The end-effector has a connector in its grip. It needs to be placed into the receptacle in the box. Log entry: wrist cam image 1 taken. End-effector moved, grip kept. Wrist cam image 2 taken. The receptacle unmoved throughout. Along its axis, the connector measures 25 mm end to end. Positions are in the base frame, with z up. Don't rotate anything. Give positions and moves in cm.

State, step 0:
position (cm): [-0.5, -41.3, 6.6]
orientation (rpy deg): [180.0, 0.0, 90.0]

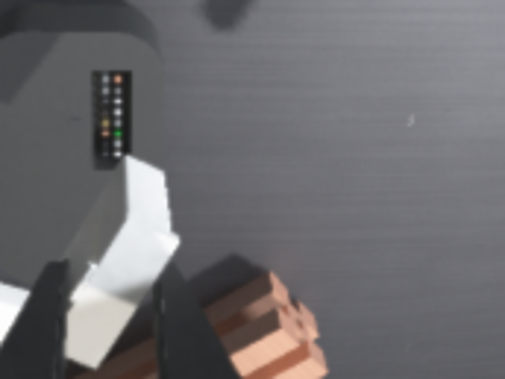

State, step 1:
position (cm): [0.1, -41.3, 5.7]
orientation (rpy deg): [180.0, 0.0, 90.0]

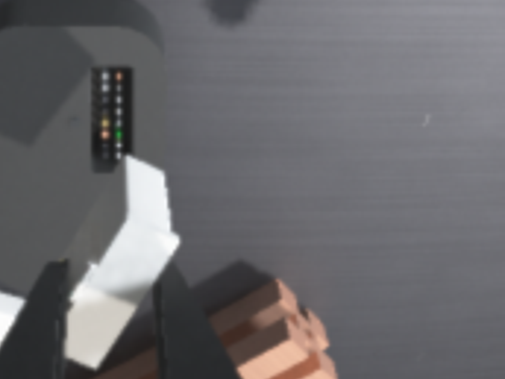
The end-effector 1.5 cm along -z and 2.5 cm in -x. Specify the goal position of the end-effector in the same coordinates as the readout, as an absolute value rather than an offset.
[-2.4, -41.3, 4.2]
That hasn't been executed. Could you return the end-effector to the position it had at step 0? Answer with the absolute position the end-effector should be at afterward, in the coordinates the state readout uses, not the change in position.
[-0.5, -41.3, 6.6]
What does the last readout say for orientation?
[180.0, 0.0, 90.0]
